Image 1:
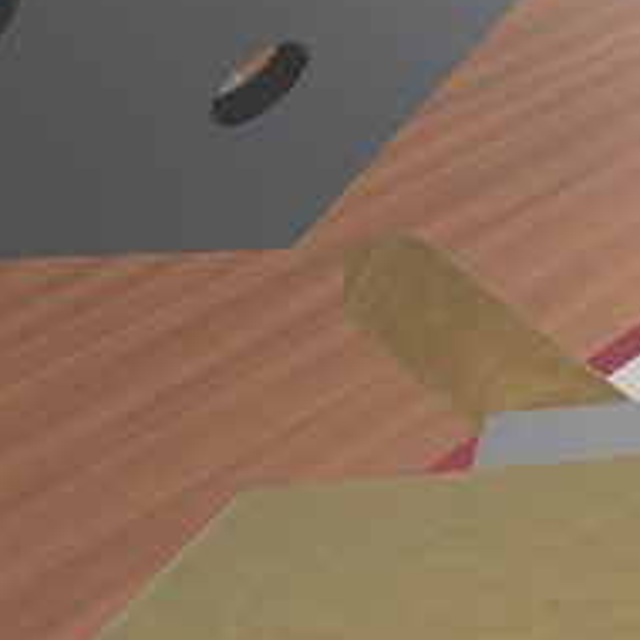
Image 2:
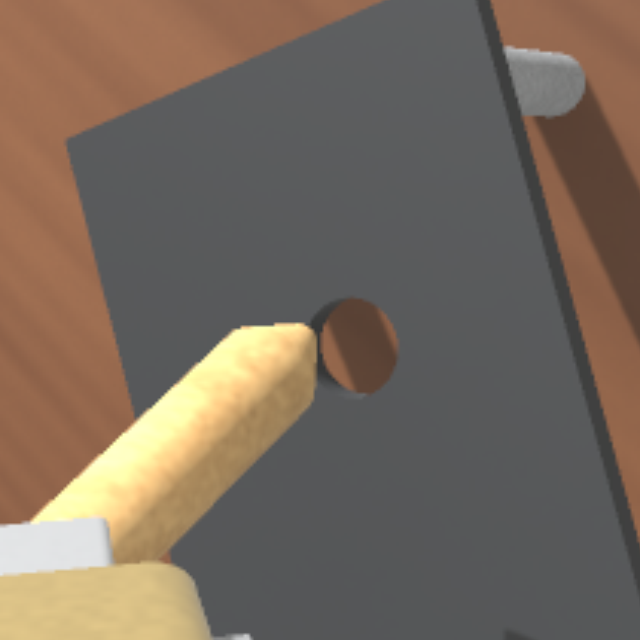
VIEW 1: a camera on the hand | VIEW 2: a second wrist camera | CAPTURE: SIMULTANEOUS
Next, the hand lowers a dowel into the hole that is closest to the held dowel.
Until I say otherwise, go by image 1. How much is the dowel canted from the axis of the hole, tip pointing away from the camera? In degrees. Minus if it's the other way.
+29
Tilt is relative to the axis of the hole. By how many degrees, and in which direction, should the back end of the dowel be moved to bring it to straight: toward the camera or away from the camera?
29°, away from the camera
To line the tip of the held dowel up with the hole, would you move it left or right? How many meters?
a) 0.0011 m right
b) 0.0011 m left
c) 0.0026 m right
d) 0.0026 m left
c
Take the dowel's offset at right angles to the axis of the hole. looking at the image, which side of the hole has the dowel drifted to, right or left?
left
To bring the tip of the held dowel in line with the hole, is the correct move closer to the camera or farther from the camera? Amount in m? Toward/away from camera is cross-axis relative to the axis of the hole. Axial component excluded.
closer, 0.0021 m
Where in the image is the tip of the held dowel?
x=358, y=256
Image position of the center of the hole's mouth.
x=260, y=84
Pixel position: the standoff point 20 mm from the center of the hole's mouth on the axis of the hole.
x=472, y=317
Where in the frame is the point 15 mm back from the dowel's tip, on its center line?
x=500, y=372
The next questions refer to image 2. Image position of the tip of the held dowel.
x=303, y=336
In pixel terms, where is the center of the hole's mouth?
x=350, y=347
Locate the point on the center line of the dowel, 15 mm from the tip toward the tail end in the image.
x=164, y=472
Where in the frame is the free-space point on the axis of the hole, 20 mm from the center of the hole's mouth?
x=198, y=377
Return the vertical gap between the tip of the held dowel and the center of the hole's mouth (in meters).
0.0118 m
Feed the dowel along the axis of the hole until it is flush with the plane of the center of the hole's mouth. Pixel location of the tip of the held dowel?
x=387, y=322
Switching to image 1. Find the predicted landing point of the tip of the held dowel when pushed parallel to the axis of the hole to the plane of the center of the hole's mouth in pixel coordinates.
x=237, y=122
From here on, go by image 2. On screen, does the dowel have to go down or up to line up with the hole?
Down
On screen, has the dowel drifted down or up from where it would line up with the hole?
Up
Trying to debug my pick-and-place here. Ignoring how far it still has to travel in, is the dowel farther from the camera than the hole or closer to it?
Closer
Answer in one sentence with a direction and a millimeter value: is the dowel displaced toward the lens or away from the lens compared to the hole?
It is displaced 3.1 mm toward the lens.
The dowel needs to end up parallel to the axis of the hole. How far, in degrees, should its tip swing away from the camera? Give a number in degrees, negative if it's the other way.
+15
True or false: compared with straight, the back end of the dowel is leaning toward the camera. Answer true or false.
false
